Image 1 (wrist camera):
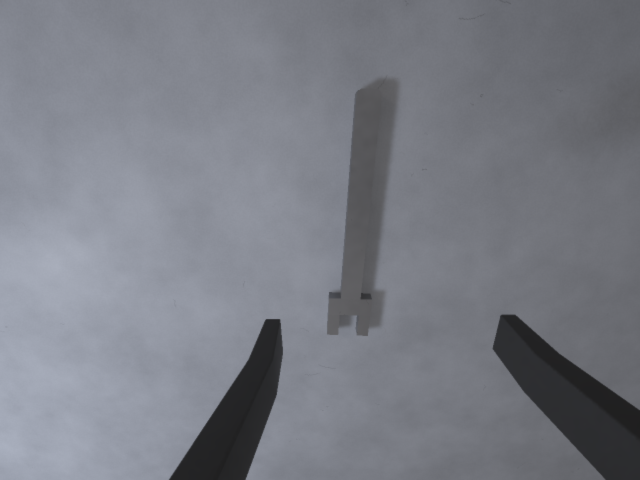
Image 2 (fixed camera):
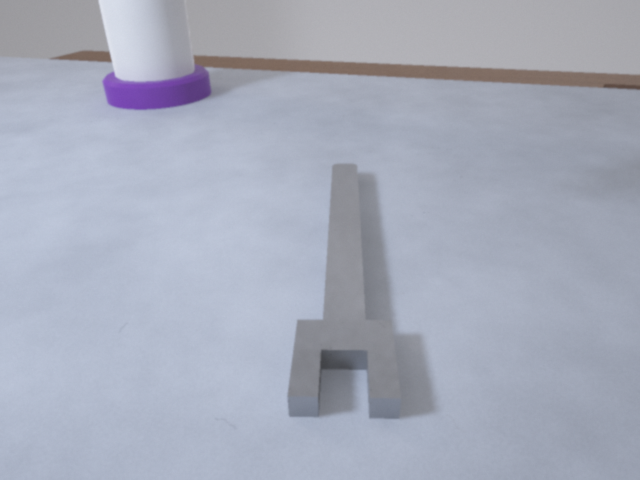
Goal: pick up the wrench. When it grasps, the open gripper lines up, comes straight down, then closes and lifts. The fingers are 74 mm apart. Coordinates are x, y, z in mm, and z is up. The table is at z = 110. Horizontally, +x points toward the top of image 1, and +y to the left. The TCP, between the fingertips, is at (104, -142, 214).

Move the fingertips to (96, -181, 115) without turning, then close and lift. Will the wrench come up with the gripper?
No

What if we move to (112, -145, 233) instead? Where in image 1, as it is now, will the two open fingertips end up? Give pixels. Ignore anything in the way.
(284, 357) and (547, 352)

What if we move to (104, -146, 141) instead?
(303, 249) and (435, 246)
